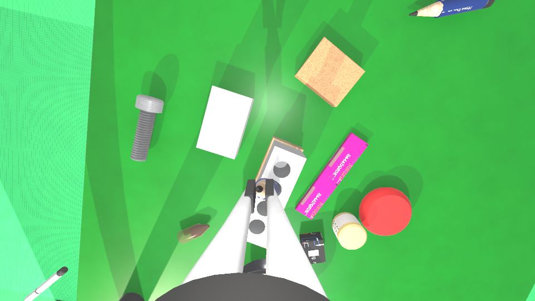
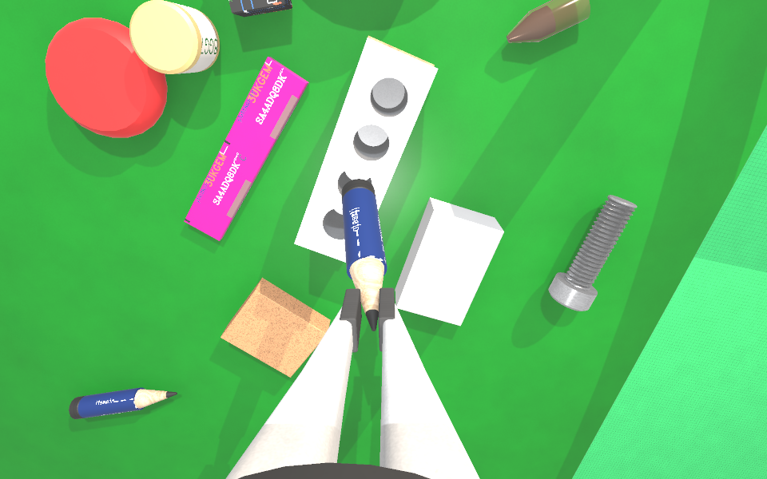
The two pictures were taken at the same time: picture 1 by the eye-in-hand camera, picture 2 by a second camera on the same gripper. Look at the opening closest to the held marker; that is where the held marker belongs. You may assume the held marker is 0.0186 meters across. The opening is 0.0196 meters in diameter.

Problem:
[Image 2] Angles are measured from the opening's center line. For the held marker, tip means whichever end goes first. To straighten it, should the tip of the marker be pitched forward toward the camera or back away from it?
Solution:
The tip should be pitched back away from the camera.
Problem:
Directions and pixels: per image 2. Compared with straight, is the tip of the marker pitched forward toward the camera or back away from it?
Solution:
The tip is pitched forward toward the camera.
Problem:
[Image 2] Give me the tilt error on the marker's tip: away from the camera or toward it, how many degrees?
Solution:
Toward the camera, 18.1°
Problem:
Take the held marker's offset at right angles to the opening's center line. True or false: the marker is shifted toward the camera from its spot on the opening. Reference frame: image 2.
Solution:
False
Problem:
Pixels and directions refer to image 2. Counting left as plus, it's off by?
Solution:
-2.6 mm
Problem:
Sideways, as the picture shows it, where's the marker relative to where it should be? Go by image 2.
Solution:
Too far right
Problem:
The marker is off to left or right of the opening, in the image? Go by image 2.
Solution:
Right
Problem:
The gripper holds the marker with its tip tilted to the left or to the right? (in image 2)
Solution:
The tip is tilted to the left.
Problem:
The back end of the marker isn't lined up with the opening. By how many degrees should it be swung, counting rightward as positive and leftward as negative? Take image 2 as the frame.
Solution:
-11.2°
